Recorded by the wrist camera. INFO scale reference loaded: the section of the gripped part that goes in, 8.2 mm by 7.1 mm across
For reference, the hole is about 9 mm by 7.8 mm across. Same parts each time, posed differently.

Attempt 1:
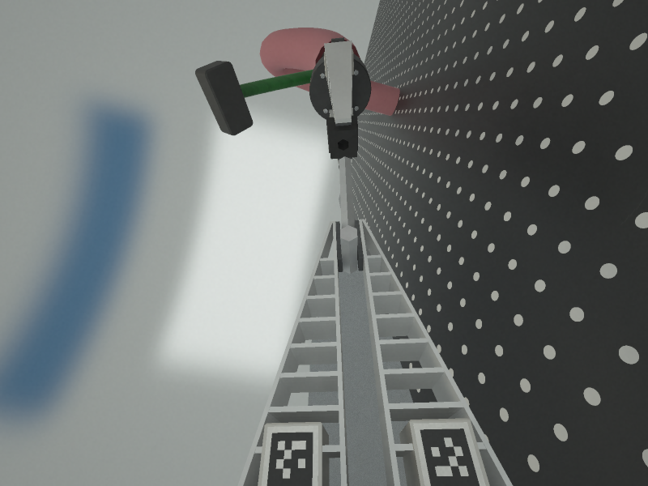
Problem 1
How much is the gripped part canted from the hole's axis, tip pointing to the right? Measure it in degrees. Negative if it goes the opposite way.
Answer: 1

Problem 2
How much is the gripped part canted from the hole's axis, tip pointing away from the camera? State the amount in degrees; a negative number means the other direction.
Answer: -12
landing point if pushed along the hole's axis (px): (343, 139)
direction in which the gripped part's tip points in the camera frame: [0.01, -0.83, 0.56]

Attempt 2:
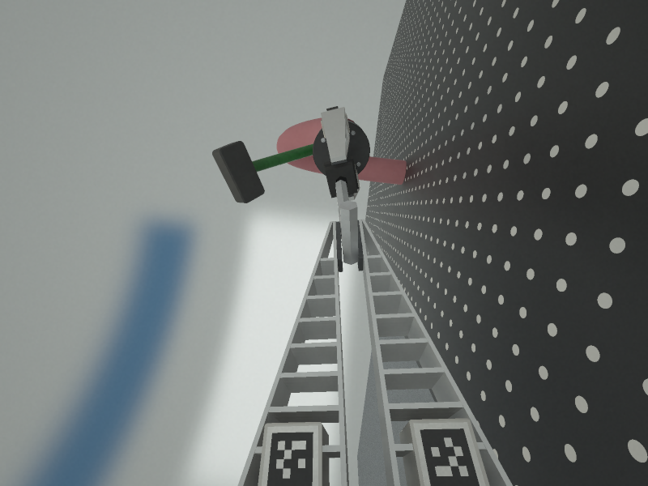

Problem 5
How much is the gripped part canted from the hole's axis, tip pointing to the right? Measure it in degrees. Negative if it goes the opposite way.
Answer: -3

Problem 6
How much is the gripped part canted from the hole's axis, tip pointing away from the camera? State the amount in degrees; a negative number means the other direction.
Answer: -9
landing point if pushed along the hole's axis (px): (340, 179)
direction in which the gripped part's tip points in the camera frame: [-0.02, -0.58, 0.81]
